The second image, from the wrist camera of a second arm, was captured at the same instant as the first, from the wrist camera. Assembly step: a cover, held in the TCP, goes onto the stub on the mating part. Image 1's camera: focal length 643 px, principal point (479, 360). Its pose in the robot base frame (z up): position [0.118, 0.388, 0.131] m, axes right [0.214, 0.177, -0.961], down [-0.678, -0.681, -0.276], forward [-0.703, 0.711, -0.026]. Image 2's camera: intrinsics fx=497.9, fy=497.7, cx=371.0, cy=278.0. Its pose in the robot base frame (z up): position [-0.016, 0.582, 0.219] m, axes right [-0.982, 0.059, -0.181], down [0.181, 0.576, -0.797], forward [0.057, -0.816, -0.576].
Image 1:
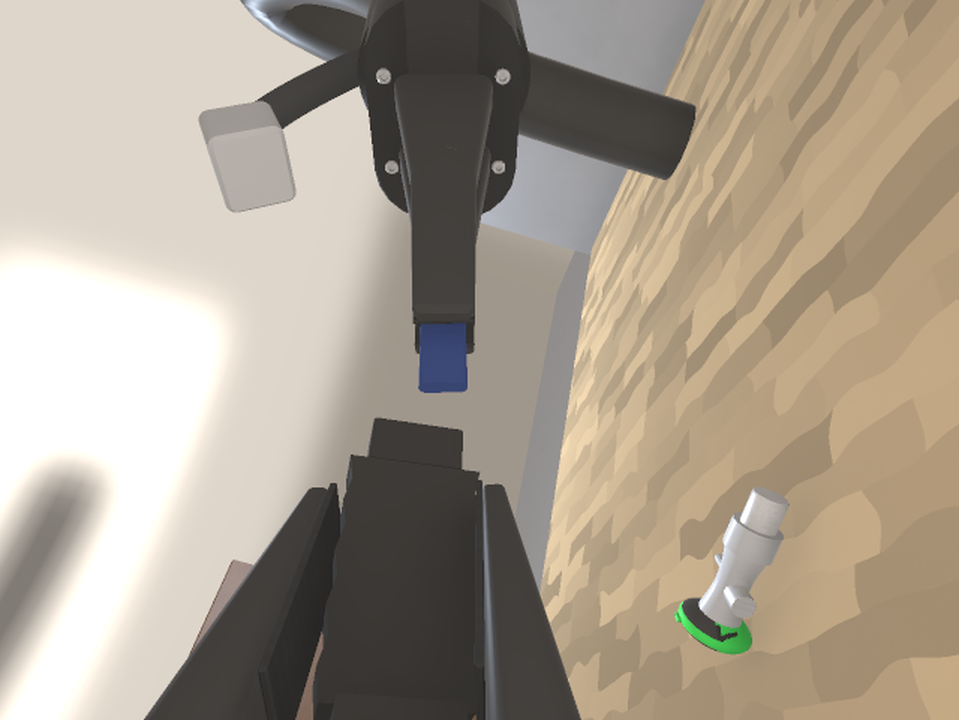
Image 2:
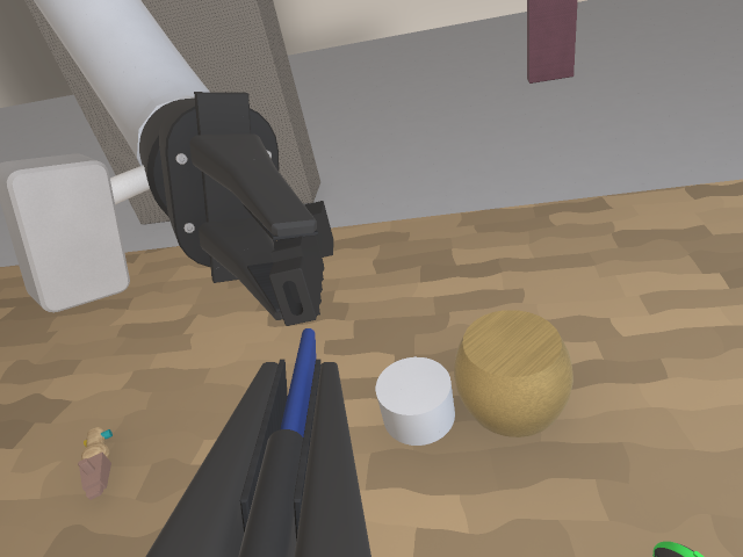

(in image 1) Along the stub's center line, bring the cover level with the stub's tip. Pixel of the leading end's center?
(418, 369)
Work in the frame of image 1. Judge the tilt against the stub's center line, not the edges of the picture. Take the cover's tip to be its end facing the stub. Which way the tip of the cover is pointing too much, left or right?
It points too much to the right.
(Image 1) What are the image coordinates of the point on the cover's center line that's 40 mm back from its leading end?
(399, 643)
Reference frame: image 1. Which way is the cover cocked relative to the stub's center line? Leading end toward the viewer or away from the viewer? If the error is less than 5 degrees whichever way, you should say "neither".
neither
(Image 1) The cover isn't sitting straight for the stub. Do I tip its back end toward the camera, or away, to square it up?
Away
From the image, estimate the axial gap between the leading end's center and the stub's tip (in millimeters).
19 mm
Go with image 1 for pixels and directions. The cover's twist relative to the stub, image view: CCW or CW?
CW
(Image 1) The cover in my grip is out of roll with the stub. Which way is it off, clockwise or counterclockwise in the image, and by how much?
Clockwise, by 13°.
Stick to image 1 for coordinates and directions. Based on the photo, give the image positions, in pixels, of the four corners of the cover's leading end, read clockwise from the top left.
(374, 416), (463, 429), (453, 458), (368, 446)
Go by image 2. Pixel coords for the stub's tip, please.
(309, 346)
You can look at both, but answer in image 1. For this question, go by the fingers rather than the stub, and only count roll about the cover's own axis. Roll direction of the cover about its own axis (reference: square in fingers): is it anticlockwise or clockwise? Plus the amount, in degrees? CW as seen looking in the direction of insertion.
clockwise, 15 degrees
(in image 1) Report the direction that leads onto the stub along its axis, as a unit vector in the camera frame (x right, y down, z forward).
[-0.04, -0.73, 0.69]
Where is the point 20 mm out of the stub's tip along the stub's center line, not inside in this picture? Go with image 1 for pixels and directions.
(442, 461)
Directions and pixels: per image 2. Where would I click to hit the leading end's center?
(293, 298)
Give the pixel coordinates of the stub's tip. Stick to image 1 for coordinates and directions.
(443, 387)
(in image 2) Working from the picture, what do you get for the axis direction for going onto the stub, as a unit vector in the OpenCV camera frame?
[0.02, 0.39, -0.92]
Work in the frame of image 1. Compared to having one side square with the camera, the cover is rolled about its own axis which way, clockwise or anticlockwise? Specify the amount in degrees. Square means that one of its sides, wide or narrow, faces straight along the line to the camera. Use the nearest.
clockwise, 7 degrees
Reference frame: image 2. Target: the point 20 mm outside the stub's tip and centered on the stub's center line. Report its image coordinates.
(315, 312)
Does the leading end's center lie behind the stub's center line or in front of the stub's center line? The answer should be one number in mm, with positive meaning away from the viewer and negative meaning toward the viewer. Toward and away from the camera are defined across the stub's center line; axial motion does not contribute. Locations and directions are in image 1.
-6
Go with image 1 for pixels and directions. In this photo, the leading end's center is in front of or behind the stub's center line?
in front
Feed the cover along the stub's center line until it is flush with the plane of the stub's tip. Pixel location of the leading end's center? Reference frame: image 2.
(284, 329)
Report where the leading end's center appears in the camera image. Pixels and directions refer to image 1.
(415, 437)
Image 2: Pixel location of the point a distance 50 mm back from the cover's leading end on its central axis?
(305, 239)
